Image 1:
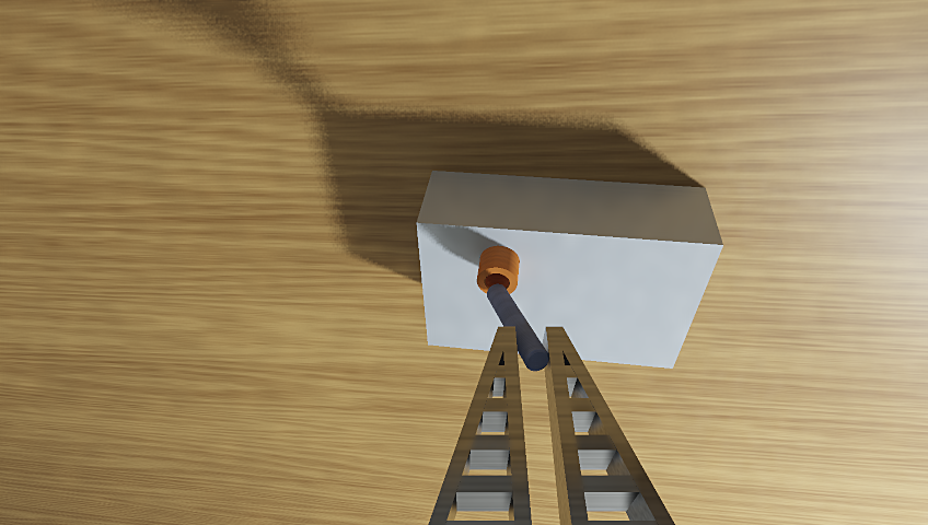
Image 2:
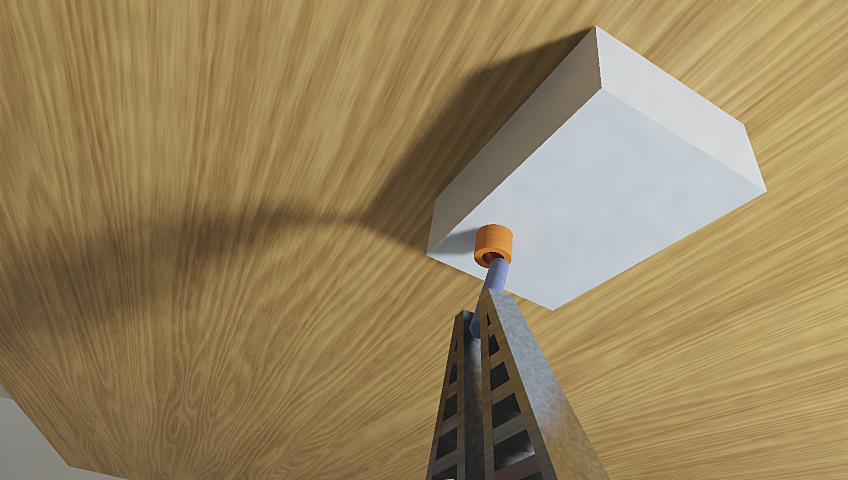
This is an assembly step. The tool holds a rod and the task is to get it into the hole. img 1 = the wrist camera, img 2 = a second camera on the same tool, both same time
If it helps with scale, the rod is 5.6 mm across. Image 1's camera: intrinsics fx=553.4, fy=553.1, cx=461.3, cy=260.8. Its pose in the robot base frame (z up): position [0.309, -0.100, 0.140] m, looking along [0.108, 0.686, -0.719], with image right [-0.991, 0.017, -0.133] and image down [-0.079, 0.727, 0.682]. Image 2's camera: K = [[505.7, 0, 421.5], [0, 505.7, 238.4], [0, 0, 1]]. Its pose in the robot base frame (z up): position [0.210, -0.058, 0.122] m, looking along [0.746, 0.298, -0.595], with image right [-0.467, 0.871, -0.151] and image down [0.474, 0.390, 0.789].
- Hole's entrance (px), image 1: (497, 282)
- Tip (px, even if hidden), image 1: (496, 292)
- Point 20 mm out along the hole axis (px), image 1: (489, 340)
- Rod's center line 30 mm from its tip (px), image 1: (531, 350)
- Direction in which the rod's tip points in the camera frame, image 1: [-0.21, -0.39, 0.90]
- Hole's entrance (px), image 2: (492, 258)
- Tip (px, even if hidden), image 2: (499, 265)
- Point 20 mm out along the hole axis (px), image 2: (487, 317)
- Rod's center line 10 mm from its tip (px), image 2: (495, 281)
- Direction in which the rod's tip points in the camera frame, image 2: [0.27, -0.41, 0.87]
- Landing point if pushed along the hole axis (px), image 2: (500, 262)
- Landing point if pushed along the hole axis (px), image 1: (496, 289)
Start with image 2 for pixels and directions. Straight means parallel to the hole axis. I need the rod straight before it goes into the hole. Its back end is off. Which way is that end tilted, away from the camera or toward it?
Toward the camera.
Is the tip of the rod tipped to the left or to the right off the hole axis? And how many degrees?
Right, 5.8°
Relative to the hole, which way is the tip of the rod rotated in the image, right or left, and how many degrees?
Right, 5.8 degrees
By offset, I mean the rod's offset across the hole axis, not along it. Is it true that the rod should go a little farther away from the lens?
No
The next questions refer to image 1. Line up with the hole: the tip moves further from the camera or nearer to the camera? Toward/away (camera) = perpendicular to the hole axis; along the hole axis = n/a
Nearer
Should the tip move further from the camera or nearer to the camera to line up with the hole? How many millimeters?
Nearer, 2.7 mm
